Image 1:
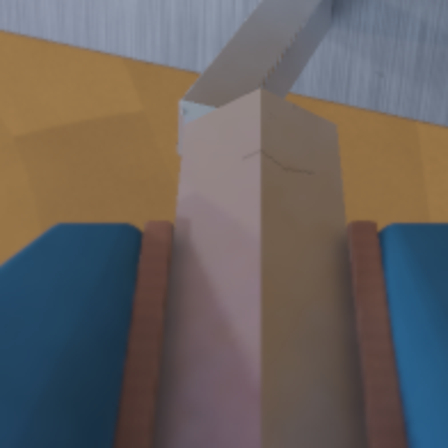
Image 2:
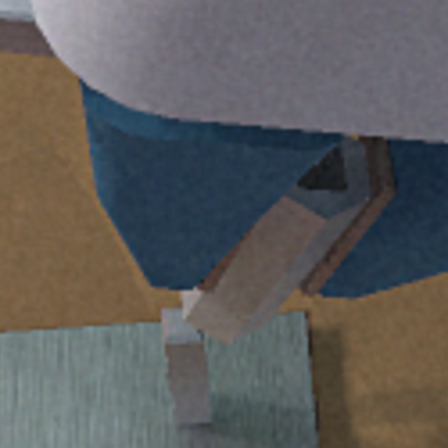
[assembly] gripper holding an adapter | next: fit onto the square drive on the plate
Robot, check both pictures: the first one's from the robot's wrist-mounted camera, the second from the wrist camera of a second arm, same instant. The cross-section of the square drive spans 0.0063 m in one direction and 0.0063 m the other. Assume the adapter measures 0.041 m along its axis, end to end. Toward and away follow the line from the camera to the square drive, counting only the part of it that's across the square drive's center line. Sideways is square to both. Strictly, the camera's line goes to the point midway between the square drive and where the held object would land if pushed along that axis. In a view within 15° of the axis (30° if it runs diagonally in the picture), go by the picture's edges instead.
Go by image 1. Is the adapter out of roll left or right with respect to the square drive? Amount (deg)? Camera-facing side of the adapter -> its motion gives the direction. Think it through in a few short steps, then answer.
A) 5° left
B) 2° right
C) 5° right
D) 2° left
Across its leading end, its midline runs from x=186, y=157 to x=335, y=157
Matched to the square drive, that would run from x=186, y=155 to x=334, y=159
So it's rolled about 2° left
Answer: D
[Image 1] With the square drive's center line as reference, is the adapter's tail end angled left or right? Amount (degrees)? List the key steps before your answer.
Leading end at x=260, y=157
30 mm back along its center line: x=260, y=438
If it were straight, that would be at x=112, y=394
The difference has a component of 147.2 px right
At about 15.31 px/mm, that's 147.2 / 15.31 = 9.6 mm
Its tail end leans asin(9.6 / 30) = 19° that way, so its leading end points left
Answer: 19° right
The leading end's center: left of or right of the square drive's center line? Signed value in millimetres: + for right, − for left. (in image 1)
5.0
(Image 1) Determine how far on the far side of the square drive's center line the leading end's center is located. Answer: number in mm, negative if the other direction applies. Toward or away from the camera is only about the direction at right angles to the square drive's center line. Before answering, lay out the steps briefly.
Image 1: leading end at x=260, y=157, square drive at x=205, y=140
Image 2: leading end at x=222, y=300, square drive at x=182, y=322
Let g be the gap along the axis, d the offset away from image 1's camera, and s the offset to the right in image 1
s ≈ 5.0 mm
In image 1 it looks -1.7 mm out along the axis: 0.62 g + 0.78 d - 0.03 s = -1.7
In image 2 it looks 2.5 mm out along the axis: 0.46 g - 0.77 d - 0.43 s = 2.5
Solving: g = 2.9 mm, d = -4.3 mm
Answer: -4.3
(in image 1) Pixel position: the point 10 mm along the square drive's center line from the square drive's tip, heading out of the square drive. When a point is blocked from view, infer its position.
x=162, y=200
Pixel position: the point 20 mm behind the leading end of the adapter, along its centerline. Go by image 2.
x=266, y=240
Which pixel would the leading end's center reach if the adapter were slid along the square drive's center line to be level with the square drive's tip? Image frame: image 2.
x=223, y=309
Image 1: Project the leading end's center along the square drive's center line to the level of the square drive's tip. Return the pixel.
x=271, y=140
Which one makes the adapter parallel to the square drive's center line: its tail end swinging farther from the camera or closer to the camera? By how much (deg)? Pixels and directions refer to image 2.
4° farther
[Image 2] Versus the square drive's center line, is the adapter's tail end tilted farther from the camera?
No
